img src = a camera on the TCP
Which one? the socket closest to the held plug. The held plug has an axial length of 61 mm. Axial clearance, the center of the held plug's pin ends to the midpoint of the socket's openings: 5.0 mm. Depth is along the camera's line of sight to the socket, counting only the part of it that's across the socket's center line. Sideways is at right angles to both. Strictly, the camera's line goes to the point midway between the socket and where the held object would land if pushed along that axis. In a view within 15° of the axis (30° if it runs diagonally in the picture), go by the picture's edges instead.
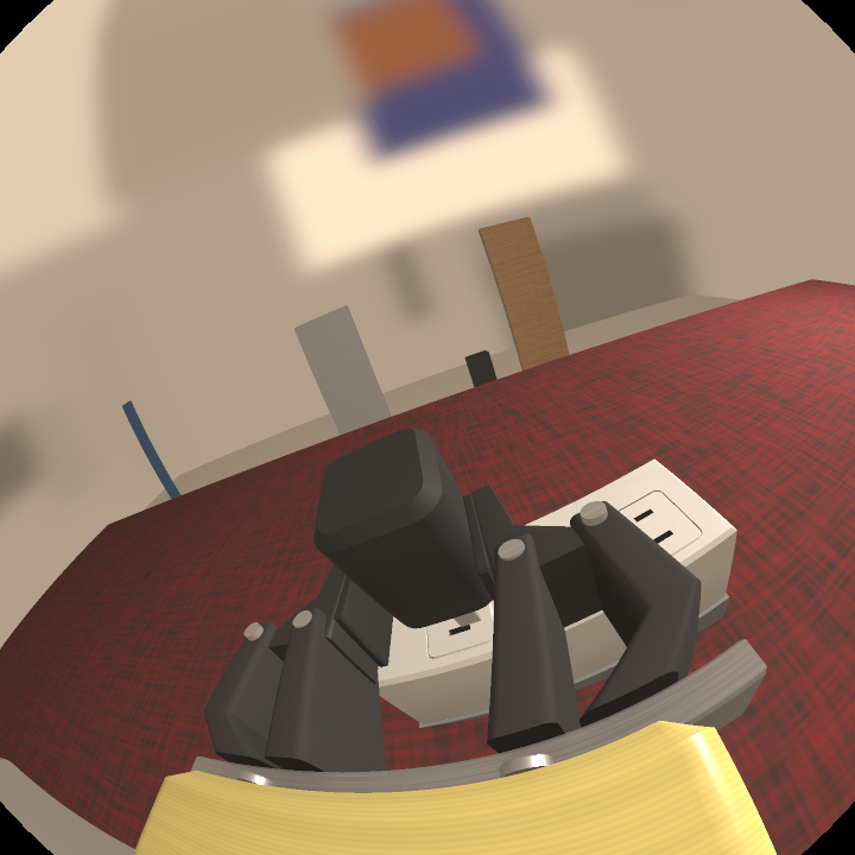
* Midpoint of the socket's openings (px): [457, 615]
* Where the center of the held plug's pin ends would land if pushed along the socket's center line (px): [473, 613]
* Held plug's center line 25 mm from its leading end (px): [436, 567]
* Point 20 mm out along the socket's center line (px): [431, 579]
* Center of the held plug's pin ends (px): [467, 605]
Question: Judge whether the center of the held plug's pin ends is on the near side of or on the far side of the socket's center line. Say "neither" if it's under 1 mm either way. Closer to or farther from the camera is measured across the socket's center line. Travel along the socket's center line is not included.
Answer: Near side
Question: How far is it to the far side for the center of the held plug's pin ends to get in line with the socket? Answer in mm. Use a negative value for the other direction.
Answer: 3.3
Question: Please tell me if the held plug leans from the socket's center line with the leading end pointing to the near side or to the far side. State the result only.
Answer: Far side
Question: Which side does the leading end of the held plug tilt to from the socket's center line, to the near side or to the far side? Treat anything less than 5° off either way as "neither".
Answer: Far side
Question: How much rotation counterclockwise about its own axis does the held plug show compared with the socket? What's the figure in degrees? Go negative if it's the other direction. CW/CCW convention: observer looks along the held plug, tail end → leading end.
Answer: 0.0
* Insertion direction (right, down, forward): [0.44, 0.83, 0.34]
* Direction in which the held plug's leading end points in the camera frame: [0.40, 0.76, 0.51]
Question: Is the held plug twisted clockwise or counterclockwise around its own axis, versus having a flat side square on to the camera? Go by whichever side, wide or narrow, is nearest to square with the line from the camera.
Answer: Clockwise
